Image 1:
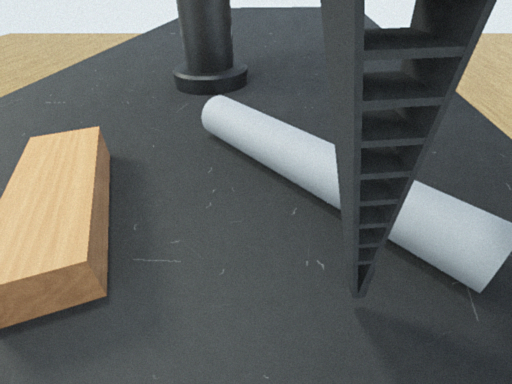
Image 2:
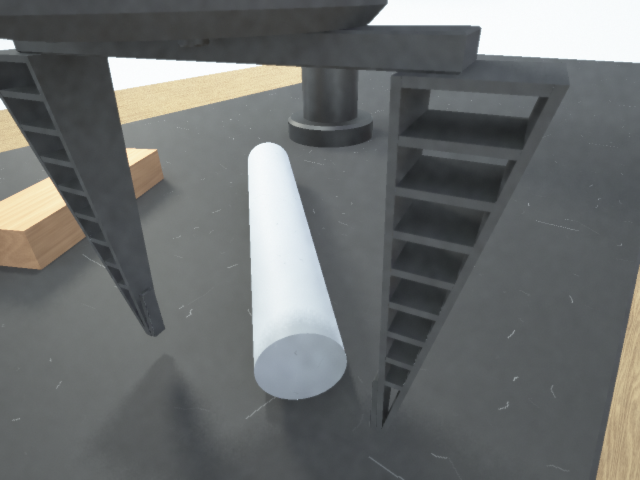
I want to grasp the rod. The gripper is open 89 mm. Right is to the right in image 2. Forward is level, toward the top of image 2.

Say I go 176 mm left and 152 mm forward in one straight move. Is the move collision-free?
No.
